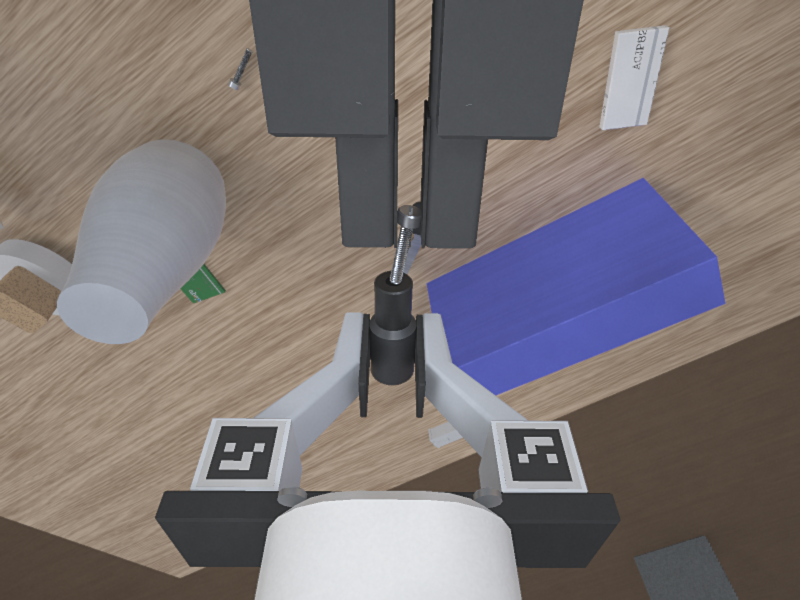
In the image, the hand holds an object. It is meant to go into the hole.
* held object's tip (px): (395,280)
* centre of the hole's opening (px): (393,281)
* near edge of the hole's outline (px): (393,286)
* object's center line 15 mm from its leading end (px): (406,228)
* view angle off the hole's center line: 52°
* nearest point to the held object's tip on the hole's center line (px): (393,273)
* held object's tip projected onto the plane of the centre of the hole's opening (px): (395,287)
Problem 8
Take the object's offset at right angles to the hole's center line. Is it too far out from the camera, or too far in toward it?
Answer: Too far in toward the camera, 2.7 mm.
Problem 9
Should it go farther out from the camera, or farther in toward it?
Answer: Farther out from the camera, 2.7 mm.
